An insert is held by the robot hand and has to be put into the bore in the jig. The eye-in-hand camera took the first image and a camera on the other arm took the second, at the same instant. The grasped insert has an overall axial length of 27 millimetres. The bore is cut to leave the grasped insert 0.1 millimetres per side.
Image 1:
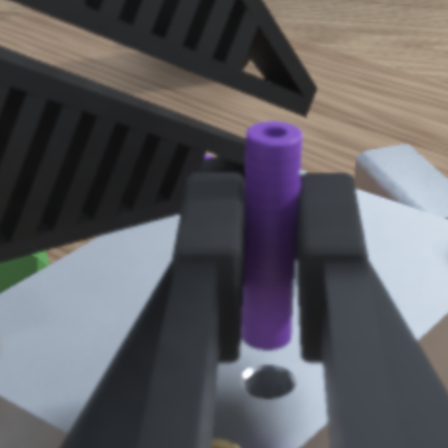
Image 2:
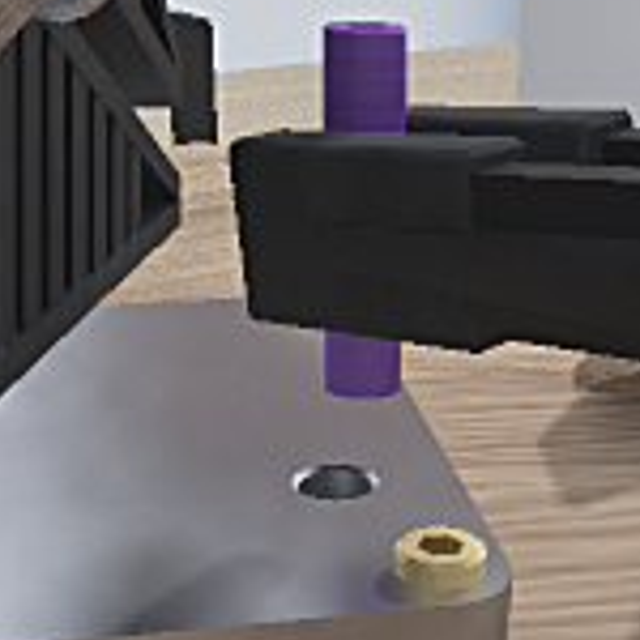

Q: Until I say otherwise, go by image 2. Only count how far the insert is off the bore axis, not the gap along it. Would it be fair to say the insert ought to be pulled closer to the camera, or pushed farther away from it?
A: pushed
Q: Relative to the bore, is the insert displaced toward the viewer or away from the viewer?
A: Toward the viewer
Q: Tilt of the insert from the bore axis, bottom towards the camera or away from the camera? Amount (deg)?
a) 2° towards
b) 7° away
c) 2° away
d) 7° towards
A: a
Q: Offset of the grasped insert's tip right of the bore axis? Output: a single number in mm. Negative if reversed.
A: 2.2
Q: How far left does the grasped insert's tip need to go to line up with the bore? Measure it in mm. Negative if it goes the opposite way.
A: 2.2
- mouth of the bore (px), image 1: (268, 381)
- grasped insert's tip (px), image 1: (266, 336)
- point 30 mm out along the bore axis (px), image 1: (268, 169)
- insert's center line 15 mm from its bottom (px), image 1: (270, 226)
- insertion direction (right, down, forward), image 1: [0.00, 0.85, 0.52]
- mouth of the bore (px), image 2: (335, 482)
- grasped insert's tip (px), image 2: (362, 386)
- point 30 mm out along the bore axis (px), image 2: (330, 108)
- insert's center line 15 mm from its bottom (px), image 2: (363, 193)
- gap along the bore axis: 9.3 mm
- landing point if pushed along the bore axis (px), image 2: (362, 494)
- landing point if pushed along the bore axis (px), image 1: (266, 397)
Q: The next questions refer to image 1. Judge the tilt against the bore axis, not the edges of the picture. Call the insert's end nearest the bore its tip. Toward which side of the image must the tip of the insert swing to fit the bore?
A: Right
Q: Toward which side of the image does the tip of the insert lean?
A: Left
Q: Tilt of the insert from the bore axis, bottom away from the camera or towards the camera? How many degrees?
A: towards, 1°
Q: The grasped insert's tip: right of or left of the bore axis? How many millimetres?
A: left, 0.2 mm
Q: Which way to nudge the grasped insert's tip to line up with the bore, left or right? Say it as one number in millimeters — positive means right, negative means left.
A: 0.2
